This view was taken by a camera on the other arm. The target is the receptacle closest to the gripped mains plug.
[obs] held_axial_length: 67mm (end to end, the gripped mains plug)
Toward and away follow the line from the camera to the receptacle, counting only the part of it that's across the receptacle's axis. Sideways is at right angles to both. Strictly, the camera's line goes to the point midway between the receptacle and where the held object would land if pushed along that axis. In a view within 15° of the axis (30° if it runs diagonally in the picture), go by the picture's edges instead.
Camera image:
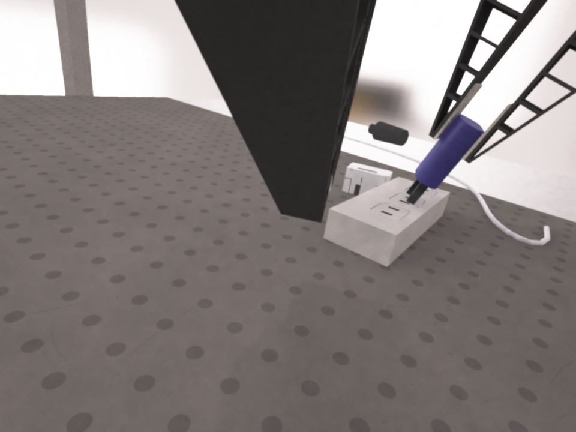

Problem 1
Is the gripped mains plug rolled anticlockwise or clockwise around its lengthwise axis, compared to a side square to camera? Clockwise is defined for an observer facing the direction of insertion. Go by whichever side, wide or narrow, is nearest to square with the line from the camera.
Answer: anticlockwise

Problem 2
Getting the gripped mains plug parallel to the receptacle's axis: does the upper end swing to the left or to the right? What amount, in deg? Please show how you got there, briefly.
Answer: Tip at (409, 198)
50 mm back along its center line: (454, 143)
If it were straight, that would be at (429, 132)
The difference has a component of 27.1 px to the right
At about 1.55 px/mm, that's 27.1 / 1.55 = 17.5 mm
Its upper end leans asin(17.5 / 50) = 20° that way, so its tip points to the left
=> left, 20°

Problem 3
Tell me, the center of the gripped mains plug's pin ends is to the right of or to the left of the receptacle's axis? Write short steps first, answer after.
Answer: Tip at (409, 198), receptacle at (407, 200)
Gap along the axis ≈ 2.2 mm
Pushed straight in, it lands at (408, 201)
Its miss has a component of 1.7 px to the right
Scale that way ≈ 1.38 px/mm
Offset = 1.7 / 1.38 = 1.2 mm
=> right

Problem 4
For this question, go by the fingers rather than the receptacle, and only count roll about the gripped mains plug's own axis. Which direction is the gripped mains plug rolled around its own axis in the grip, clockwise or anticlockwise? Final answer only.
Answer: anticlockwise

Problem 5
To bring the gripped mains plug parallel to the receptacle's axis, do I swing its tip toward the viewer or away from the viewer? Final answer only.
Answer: toward

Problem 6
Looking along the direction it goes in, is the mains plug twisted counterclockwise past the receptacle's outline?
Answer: Yes.

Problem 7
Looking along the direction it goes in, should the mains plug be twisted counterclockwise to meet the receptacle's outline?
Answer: No.

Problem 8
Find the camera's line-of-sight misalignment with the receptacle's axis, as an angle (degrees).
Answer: 72°

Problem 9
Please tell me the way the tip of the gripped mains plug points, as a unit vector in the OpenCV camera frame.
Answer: [-0.40, 0.71, 0.58]

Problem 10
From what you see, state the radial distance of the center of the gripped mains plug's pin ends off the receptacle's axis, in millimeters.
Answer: 2.3 mm
